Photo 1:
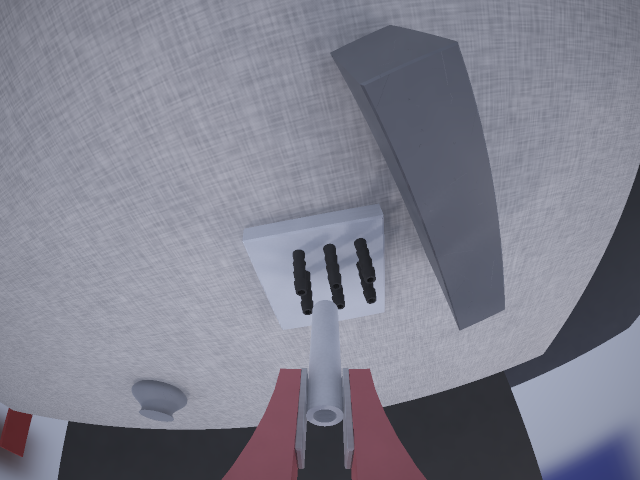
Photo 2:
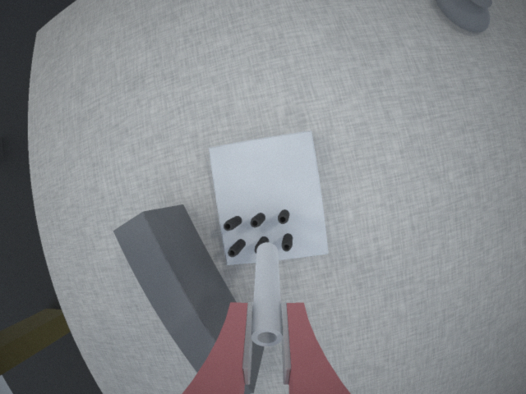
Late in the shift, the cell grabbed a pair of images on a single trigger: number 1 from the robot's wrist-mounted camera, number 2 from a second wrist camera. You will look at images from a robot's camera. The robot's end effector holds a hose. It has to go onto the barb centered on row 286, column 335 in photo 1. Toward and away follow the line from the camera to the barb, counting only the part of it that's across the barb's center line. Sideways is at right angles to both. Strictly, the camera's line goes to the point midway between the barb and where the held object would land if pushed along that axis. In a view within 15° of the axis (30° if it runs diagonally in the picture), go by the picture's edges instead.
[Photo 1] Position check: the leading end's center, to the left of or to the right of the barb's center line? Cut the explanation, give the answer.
Left
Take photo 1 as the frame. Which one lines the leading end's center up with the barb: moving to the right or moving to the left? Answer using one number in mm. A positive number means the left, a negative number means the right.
-6.1
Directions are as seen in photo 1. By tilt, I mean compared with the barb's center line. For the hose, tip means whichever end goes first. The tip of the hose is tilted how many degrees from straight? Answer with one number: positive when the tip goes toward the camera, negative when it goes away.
-20°
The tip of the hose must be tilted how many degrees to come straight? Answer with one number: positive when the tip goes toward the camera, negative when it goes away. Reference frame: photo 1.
+20°
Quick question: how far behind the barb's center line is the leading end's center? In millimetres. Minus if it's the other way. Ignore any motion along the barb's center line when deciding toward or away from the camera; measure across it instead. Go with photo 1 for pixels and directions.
1.9
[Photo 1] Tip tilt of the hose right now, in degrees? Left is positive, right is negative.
-4°
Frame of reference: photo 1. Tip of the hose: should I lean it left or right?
Left.
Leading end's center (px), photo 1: (325, 310)
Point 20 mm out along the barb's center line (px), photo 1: (342, 324)
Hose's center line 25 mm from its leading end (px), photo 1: (325, 349)
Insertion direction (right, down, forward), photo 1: [-0.10, -0.66, 0.75]
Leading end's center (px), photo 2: (267, 251)
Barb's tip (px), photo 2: (258, 250)
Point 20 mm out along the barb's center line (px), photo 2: (252, 260)
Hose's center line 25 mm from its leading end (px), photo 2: (267, 283)
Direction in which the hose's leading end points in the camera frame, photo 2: [0.02, -0.38, 0.93]
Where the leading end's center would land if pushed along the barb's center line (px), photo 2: (269, 246)
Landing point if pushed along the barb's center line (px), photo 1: (322, 291)
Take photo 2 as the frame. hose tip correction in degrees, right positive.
14
